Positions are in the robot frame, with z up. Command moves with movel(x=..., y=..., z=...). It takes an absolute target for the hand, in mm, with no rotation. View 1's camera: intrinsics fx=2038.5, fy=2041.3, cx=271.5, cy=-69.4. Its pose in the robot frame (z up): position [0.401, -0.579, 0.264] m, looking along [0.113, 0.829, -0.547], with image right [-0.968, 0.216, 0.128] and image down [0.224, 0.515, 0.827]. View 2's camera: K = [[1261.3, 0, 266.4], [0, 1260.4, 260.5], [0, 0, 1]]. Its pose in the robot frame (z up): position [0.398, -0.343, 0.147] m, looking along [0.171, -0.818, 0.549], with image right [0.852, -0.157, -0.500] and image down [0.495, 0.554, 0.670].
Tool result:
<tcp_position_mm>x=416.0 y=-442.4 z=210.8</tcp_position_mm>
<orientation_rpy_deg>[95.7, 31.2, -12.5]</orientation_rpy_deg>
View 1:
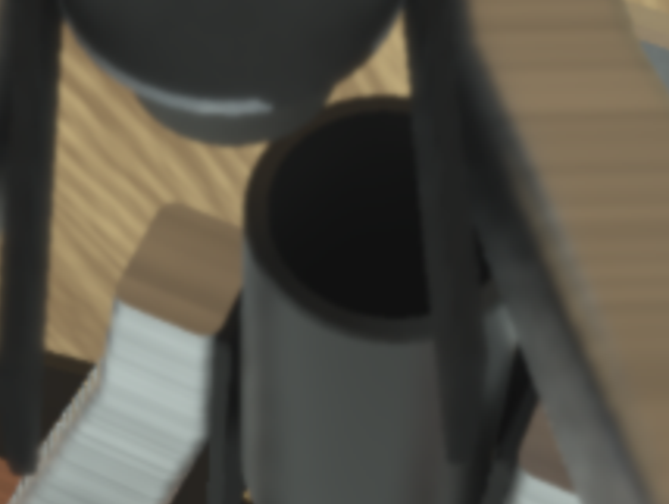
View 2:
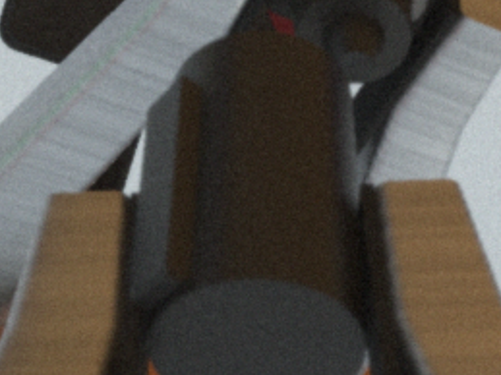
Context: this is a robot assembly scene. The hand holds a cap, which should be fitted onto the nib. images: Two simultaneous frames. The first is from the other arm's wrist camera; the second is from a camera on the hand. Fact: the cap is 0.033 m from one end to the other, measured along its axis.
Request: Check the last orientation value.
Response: [95.7, 31.2, -12.5]
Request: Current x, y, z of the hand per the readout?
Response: x=416.0 y=-442.4 z=210.8
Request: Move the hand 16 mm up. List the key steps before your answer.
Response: Now at x=416.0 y=-442.4 z=210.8
Move by x=0.0 y=0.0 z=16.0
x: 416.0 + 0.0 = 416.0
y: -442.4 + 0.0 = -442.4
z: 210.8 + 16.0 = 226.8
Final answer: movel(x=416.0, y=-442.4, z=226.8)
